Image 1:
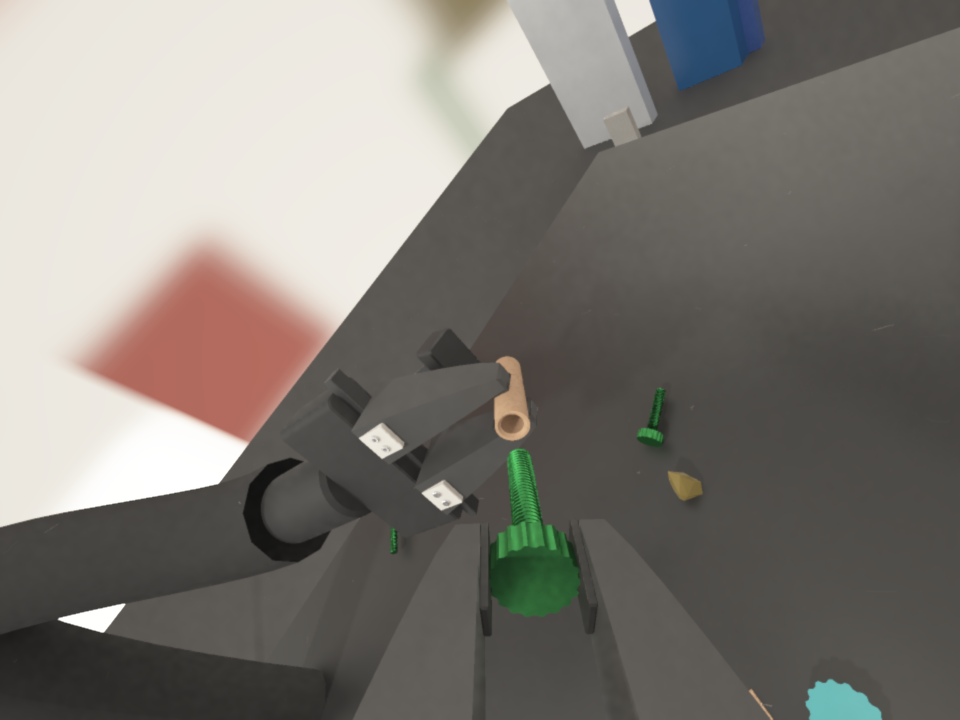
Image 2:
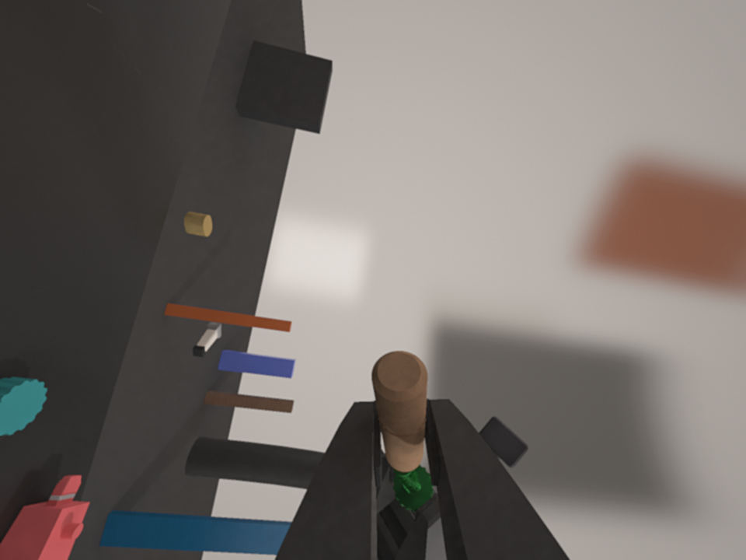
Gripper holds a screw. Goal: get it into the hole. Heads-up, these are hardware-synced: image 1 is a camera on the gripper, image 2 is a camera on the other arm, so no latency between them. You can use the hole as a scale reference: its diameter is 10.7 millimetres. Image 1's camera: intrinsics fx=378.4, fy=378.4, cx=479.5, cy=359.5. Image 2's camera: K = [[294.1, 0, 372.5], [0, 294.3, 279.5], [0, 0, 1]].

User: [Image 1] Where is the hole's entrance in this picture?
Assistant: (512, 425)
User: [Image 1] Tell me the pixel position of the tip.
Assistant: (519, 458)
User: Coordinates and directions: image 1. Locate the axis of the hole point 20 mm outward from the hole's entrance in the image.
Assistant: (515, 453)
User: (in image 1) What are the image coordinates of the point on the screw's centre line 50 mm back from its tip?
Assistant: (531, 556)
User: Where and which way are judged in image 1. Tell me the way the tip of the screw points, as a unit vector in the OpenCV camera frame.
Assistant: [0.03, -0.30, 0.95]
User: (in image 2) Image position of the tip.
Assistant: (402, 464)
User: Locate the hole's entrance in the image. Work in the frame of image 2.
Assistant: (404, 449)
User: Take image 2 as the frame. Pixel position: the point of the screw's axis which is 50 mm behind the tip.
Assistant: (412, 485)
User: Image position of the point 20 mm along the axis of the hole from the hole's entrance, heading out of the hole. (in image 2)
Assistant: (405, 465)
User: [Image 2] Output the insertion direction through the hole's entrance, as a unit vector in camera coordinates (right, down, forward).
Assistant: [-0.09, -0.74, -0.66]
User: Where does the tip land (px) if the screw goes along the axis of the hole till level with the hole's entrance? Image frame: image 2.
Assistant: (401, 447)
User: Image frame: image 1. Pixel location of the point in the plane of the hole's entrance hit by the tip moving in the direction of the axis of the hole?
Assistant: (515, 426)
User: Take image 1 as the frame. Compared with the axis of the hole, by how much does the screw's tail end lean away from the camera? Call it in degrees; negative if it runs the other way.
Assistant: -7
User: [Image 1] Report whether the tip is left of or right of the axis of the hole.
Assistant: Right
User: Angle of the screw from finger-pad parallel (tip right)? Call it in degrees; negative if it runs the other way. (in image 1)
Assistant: 0
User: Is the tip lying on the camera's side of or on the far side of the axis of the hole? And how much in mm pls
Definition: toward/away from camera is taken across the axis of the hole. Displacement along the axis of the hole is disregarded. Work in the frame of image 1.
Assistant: Far side, 0.5 mm
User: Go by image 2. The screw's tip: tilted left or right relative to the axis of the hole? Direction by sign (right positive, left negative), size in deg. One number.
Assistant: -6
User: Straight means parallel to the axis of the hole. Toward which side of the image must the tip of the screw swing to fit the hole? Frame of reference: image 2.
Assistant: Right
